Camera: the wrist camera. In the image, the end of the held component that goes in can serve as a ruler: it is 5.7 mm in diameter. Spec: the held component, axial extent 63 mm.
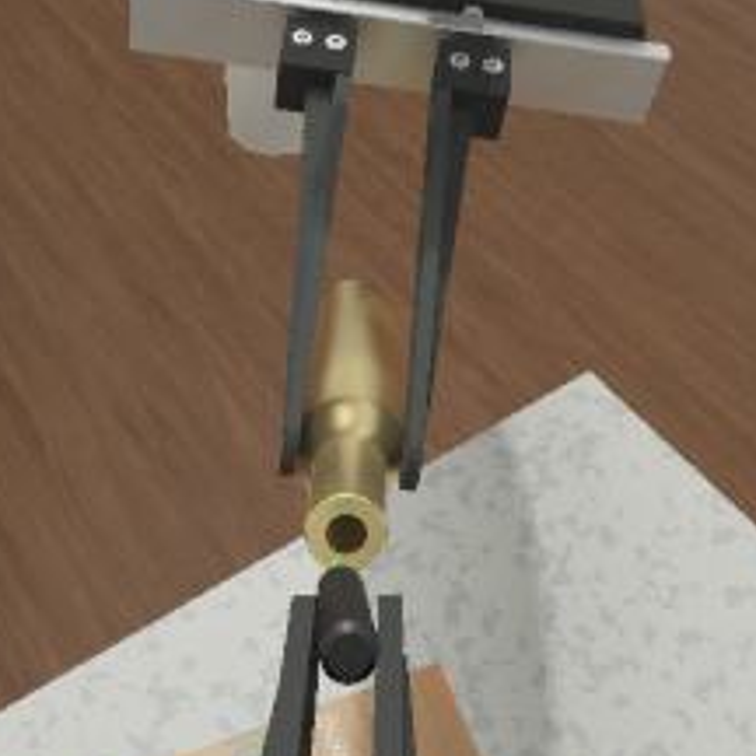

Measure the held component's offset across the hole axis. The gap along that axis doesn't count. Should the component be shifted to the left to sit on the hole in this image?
No

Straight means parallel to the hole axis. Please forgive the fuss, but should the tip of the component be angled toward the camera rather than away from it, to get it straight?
Yes

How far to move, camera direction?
1.0 mm toward the camera.

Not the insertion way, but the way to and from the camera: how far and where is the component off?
1.0 mm too far from the camera

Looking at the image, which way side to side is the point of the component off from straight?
Left
